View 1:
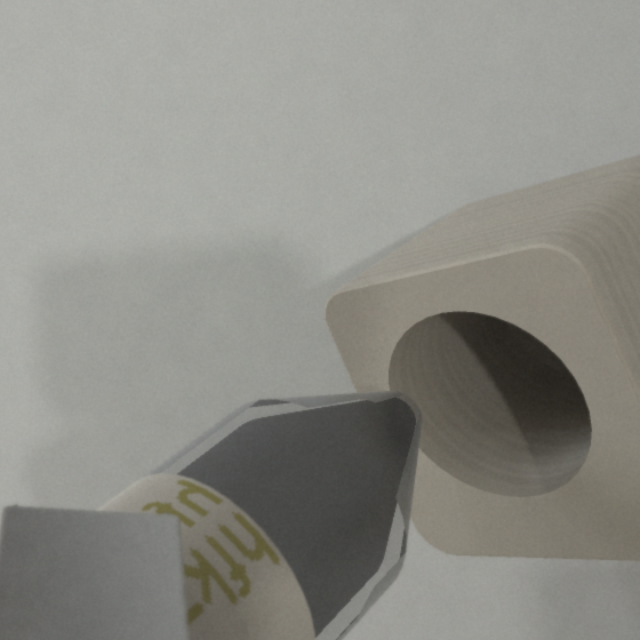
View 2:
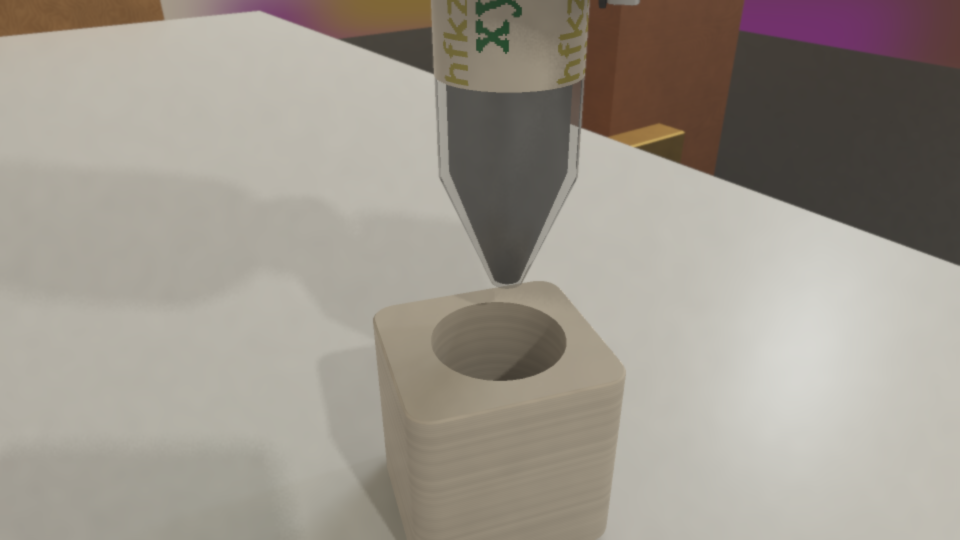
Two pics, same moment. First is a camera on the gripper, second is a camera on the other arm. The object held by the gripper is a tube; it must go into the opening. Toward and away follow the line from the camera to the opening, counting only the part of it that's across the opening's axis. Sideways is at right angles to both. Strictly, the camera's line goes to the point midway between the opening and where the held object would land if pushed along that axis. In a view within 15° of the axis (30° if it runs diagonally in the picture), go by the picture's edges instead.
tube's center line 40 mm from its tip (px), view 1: x=231, y=564

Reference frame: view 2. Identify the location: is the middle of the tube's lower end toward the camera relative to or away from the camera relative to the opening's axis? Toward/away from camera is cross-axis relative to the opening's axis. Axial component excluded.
away

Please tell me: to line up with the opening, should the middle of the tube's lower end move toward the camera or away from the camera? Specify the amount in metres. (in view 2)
toward, 0.0075 m
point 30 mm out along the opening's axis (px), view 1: x=378, y=508
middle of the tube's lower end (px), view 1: x=399, y=412

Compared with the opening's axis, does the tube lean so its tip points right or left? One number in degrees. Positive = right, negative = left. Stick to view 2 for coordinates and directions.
0

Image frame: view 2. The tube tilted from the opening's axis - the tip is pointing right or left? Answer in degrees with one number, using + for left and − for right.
0
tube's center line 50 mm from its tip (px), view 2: x=509, y=40
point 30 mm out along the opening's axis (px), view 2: x=500, y=209
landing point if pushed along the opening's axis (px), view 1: x=431, y=384
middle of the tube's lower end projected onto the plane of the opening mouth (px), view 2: x=506, y=318

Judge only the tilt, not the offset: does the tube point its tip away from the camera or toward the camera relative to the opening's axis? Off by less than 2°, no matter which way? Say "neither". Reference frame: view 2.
neither
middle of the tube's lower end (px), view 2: x=506, y=280
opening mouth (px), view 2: x=498, y=338
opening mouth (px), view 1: x=482, y=404

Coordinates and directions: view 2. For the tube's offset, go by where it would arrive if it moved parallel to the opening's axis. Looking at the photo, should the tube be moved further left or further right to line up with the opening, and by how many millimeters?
Further left, 1.6 mm

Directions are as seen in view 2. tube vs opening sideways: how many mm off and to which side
1.6 mm, right
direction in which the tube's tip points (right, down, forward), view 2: [0.01, 0.87, 0.49]

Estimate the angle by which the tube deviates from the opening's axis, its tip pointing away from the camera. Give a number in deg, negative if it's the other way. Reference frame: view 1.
0
